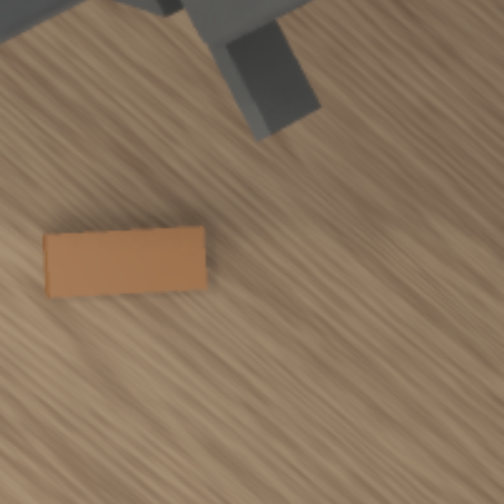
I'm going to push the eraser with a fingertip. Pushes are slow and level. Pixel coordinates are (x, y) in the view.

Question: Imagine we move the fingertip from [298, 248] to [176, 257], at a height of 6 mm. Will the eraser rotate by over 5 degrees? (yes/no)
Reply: no

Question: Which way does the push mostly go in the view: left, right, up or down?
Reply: left
